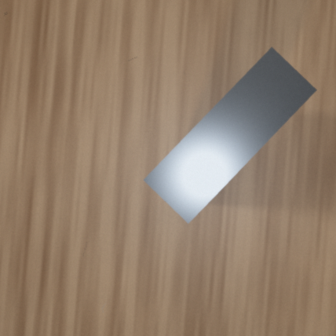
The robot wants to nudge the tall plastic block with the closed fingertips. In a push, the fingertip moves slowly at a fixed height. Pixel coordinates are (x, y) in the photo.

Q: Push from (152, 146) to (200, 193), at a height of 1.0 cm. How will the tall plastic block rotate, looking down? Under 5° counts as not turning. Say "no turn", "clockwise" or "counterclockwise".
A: counterclockwise
